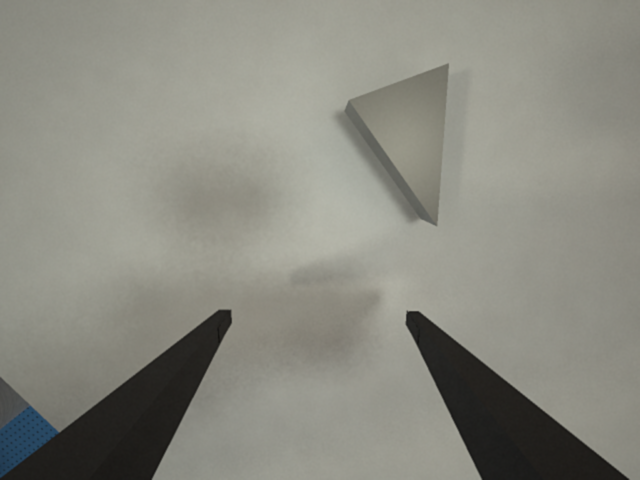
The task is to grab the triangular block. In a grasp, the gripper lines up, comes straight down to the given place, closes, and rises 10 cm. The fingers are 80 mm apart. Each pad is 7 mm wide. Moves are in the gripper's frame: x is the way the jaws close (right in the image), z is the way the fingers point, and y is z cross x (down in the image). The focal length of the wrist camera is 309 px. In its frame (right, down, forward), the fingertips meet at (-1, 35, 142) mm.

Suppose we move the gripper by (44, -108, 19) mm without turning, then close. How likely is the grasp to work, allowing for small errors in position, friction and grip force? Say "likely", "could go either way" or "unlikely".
could go either way

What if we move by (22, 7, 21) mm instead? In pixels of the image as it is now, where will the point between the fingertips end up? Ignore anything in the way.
(361, 311)

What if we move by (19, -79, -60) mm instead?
(406, 105)

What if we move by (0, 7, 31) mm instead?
(318, 303)
